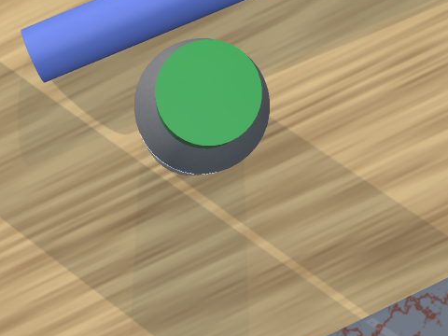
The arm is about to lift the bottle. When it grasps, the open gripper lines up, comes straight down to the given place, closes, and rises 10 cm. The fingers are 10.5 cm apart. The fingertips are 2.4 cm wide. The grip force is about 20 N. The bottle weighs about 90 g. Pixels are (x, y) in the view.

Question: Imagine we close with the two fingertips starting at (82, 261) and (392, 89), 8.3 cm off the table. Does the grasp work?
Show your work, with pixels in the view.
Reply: Way in: clear.
The fingers overlap it by 2.5 cm from their tips.
They meet a corner or a slope.
That's too steep for friction to hold.
Answer: No
